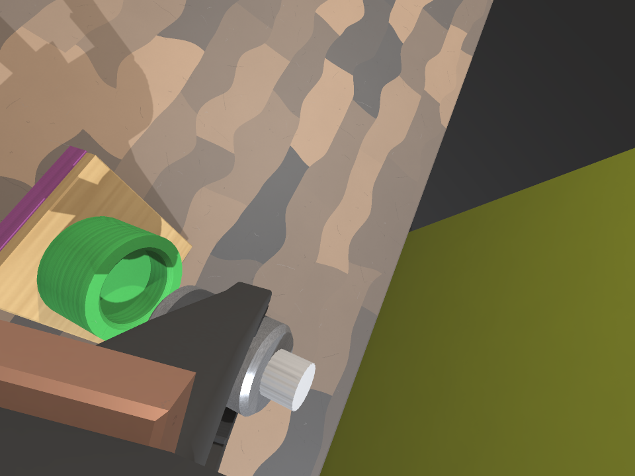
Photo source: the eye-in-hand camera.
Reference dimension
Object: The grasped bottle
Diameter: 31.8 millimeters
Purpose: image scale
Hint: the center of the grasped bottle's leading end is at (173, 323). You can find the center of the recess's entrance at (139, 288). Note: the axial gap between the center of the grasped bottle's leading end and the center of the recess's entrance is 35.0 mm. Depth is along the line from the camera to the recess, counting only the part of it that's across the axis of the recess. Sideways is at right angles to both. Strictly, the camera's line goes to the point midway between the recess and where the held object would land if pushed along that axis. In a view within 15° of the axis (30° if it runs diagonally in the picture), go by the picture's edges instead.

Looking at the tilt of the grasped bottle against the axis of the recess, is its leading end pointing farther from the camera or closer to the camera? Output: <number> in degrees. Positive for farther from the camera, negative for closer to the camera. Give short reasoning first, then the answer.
If it were straight, the grasped bottle would be seen about 53° from end-on
It's seen about 55° from end-on
Its rear end leans 55 - 53 = 2° farther from the camera, so its leading end points closer to the camera
=> -2
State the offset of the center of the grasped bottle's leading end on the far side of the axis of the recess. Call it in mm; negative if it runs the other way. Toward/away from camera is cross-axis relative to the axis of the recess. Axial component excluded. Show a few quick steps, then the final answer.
Leading end at (173, 323), recess at (139, 288)
Gap along the axis ≈ 35.0 mm
Pushed straight in, it lands at (110, 291)
Its miss has a component of 22.5 px closer to the camera
Scale that way ≈ 1.74 px/mm
Offset = 22.5 / 1.74 = 12.9 mm
=> -12.9
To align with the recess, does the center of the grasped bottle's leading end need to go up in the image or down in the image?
Up
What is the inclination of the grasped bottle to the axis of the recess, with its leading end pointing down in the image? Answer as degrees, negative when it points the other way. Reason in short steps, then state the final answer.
Leading end at (173, 323)
50 mm back along its center line: (288, 379)
If it were straight, that would be at (285, 380)
The difference has a component of 2.2 px up in the image
At about 3.26 px/mm, that's 2.2 / 3.26 = 0.7 mm
Its rear end leans asin(0.7 / 50) = 1° that way, so its leading end points down in the image
=> +1
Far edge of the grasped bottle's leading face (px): (191, 331)
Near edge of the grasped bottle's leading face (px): (151, 313)
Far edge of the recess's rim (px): (162, 300)
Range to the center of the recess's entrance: 18.8 cm
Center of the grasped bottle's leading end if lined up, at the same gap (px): (199, 317)
